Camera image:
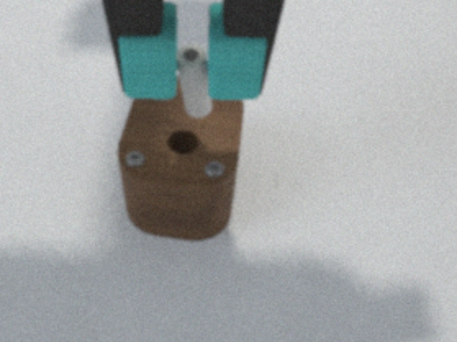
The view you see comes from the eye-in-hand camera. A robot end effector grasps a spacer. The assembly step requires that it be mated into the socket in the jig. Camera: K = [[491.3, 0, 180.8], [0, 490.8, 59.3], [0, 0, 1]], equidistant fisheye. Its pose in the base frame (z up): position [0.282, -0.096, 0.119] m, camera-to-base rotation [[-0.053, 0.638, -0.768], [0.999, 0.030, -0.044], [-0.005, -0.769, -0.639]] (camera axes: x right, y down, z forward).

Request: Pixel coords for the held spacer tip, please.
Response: (198, 106)
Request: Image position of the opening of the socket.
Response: (183, 141)
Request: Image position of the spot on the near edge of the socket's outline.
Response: (182, 154)
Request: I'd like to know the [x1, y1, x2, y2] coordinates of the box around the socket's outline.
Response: [167, 129, 199, 154]
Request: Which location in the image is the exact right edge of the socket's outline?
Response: (199, 142)
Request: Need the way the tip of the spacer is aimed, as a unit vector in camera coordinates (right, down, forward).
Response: [0.11, 0.59, 0.80]
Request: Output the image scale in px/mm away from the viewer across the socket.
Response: 3.0
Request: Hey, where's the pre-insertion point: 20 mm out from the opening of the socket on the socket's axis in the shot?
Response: (183, 82)
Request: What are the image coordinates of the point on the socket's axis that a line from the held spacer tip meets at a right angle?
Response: (183, 108)
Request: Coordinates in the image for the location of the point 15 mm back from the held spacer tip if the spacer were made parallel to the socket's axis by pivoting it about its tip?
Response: (199, 56)
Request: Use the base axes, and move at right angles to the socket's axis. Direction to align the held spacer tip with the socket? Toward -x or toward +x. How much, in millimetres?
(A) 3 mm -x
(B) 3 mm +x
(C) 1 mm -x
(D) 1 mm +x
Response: D
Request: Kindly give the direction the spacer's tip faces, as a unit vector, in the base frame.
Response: [-0.24, 0.09, -0.97]
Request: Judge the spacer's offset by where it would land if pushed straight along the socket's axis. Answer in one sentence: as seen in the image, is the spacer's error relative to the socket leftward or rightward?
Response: Its error is rightward.
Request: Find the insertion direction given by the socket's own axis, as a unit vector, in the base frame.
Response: [0.00, 0.00, -1.00]
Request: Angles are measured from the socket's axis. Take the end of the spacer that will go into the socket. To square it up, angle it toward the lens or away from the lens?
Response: Toward the lens
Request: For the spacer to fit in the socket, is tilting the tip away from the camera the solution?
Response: No
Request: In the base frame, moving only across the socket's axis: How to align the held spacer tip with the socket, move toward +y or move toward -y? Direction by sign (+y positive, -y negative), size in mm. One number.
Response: -4
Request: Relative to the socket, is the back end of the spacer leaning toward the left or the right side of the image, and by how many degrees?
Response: Toward the left side, 6 degrees
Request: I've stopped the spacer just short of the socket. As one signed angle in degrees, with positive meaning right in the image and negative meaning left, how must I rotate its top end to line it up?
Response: 6°
